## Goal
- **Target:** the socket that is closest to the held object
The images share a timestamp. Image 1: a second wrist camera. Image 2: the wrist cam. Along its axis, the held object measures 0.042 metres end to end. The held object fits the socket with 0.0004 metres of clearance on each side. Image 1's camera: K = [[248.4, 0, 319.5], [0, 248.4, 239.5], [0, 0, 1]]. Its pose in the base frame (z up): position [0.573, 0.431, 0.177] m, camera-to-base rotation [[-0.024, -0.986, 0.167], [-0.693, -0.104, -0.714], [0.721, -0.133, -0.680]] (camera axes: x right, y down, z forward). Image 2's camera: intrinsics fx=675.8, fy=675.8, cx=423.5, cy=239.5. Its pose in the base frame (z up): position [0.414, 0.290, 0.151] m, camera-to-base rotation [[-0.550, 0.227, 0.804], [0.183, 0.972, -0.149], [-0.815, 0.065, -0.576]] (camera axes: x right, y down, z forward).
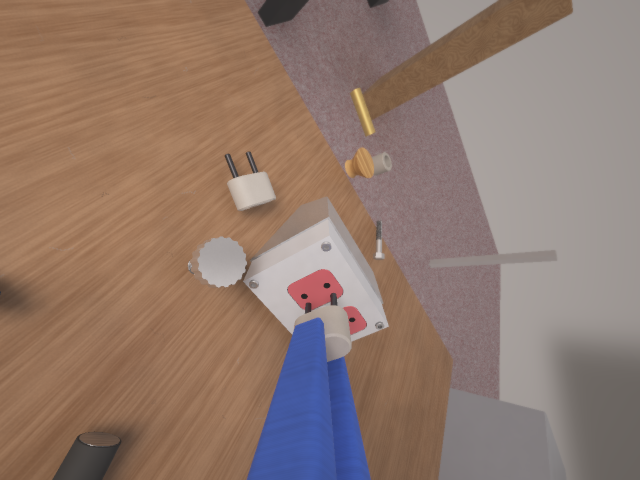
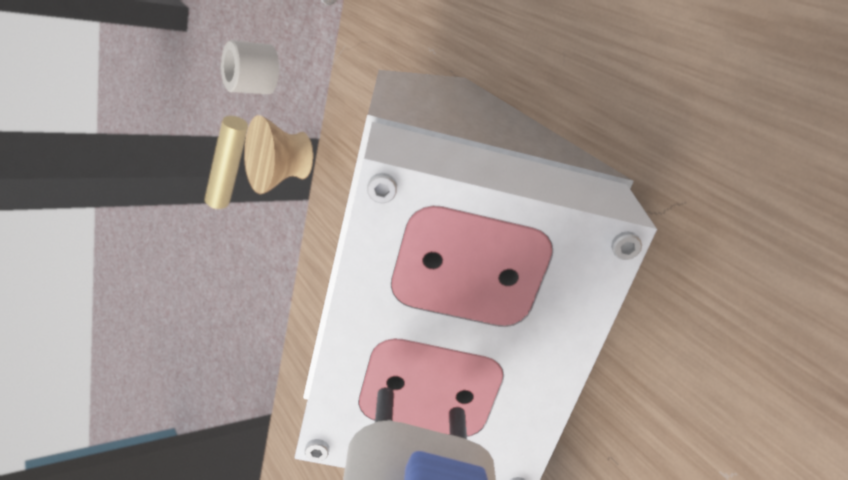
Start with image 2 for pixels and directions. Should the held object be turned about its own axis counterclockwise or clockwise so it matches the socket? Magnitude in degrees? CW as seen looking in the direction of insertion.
5° counterclockwise

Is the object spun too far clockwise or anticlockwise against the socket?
clockwise

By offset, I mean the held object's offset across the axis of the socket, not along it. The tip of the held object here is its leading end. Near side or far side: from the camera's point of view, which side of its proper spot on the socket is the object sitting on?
Near side

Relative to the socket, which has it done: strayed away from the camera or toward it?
toward
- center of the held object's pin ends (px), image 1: (320, 299)
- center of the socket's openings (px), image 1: (315, 291)
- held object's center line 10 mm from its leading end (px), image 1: (320, 309)
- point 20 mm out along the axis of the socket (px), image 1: (314, 311)
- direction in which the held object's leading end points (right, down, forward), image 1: [0.00, -0.46, 0.89]
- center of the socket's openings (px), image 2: (430, 390)
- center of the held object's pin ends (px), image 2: (421, 402)
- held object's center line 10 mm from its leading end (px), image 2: (421, 430)
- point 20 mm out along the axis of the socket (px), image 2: (431, 445)
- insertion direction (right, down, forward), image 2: [0.00, -0.46, 0.89]
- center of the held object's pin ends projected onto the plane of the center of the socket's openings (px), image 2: (421, 380)
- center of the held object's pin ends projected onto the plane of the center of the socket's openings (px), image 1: (320, 291)
